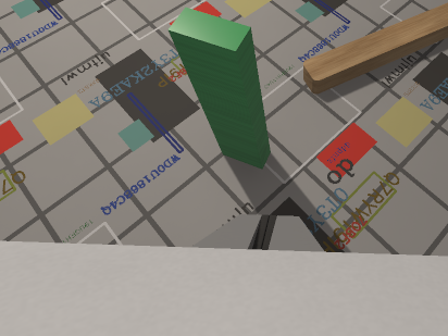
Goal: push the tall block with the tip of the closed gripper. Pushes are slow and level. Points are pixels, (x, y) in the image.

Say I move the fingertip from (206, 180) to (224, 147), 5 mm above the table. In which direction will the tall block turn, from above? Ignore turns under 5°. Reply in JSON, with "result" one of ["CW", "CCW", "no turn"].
{"result": "CW"}
